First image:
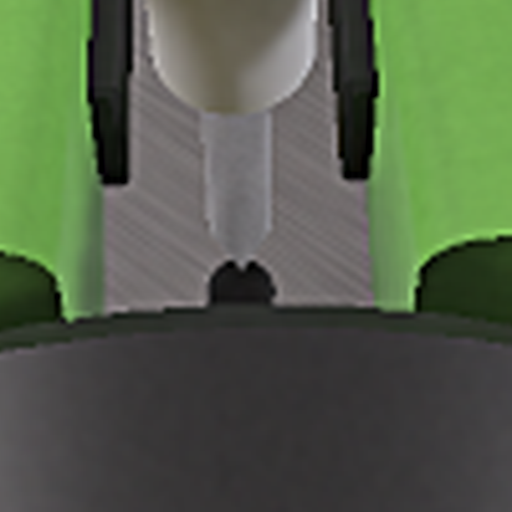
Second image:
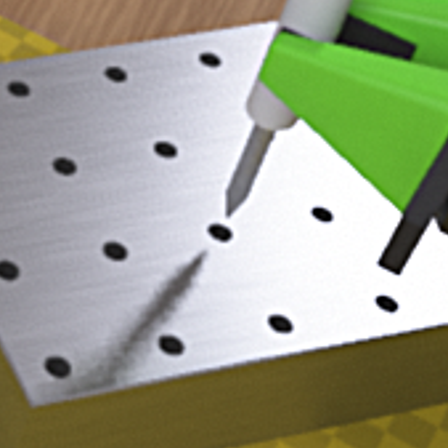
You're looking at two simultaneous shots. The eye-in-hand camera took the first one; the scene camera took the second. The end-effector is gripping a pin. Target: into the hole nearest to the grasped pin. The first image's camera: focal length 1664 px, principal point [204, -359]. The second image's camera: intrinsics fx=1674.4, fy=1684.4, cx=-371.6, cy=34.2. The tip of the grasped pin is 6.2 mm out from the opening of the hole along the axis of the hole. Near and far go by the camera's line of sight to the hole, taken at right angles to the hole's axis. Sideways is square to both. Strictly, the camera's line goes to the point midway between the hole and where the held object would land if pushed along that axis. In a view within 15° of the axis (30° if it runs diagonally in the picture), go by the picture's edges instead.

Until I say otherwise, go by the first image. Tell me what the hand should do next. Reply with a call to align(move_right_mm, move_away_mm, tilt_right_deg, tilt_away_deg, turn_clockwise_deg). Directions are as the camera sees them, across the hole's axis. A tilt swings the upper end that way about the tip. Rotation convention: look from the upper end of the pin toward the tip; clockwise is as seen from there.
align(-0.2, 0.0, 0, 0, 0)

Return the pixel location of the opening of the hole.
[241, 291]

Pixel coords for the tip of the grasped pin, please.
[241, 264]

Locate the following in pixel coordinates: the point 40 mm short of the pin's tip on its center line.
[233, 42]

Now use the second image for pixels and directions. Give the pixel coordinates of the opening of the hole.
[220, 232]

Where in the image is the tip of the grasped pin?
[227, 217]

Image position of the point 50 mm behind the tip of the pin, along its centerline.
[283, 84]

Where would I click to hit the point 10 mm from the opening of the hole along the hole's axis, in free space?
[230, 208]

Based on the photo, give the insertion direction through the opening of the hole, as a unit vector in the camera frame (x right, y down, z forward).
[-0.05, 0.74, 0.67]

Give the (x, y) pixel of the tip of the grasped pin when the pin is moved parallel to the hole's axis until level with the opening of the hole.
[220, 232]

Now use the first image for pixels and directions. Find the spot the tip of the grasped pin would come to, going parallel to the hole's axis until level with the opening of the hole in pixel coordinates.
[242, 292]
